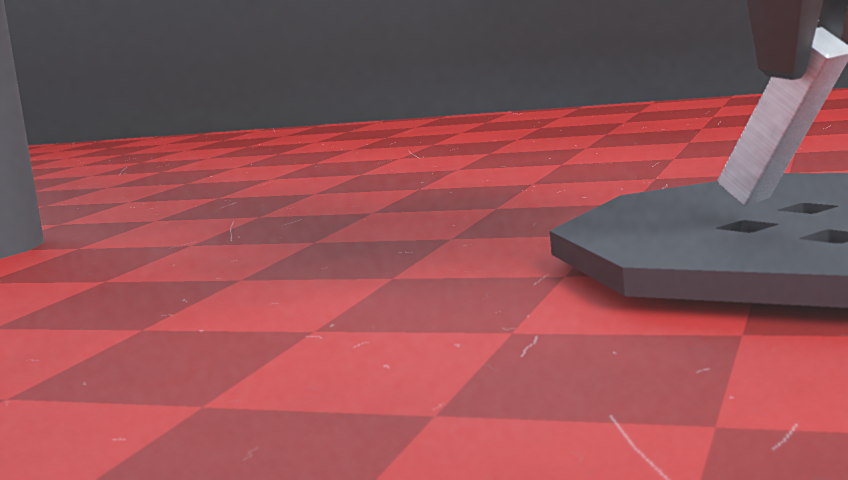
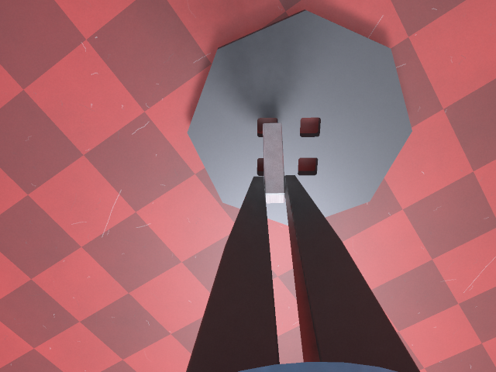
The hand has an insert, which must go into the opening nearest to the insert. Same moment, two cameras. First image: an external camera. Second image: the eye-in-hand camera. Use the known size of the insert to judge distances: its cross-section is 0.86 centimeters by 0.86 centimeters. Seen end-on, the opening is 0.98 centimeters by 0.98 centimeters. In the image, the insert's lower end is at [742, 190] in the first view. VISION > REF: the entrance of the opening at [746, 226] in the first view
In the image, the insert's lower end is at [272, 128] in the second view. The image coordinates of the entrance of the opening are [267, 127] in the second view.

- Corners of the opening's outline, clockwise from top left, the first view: [712, 228], [743, 219], [781, 224], [750, 233]
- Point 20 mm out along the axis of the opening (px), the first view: [742, 131]
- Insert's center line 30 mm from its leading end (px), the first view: [807, 71]
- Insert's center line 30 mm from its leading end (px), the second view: [274, 184]
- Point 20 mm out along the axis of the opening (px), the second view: [269, 142]
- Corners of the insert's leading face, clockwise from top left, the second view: [263, 123], [280, 122], [280, 132], [263, 133]
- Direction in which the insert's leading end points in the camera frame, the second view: [0.00, -0.87, 0.49]
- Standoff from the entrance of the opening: 7.1 mm
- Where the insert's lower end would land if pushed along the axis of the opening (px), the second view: [271, 123]
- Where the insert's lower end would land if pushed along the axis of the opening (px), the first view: [744, 223]

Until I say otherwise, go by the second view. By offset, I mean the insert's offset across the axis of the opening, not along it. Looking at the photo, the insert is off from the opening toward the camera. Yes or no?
Yes

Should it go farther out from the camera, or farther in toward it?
Farther out from the camera, 1.8 mm.

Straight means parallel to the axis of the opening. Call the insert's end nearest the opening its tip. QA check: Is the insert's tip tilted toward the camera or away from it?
The tip is tilted 34° toward the camera.

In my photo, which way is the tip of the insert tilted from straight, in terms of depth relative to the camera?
Toward the camera

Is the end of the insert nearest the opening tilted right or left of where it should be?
right

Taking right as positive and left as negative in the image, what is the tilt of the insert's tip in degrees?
6°

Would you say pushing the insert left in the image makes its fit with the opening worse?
No

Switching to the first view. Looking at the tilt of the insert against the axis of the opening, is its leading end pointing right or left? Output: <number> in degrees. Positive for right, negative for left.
-26

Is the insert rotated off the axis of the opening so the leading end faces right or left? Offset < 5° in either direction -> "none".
Left
